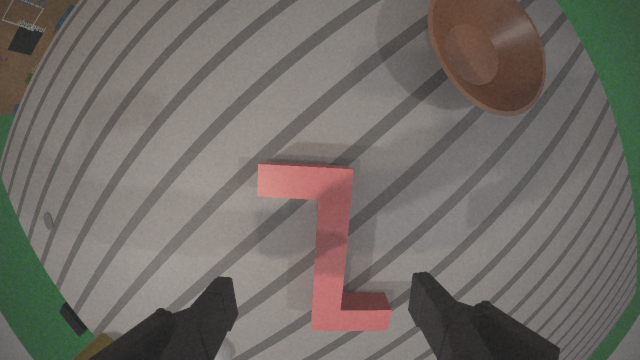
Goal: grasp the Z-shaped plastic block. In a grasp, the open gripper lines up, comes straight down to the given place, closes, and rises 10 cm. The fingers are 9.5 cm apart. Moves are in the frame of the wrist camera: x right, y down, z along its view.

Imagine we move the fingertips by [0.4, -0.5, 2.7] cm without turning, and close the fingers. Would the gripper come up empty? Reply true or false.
true

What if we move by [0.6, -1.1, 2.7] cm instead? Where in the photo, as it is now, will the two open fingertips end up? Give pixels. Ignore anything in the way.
[256, 263] and [407, 259]

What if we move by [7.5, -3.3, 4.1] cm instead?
[364, 227] and [485, 218]

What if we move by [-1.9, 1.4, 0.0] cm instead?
[207, 314] and [374, 317]
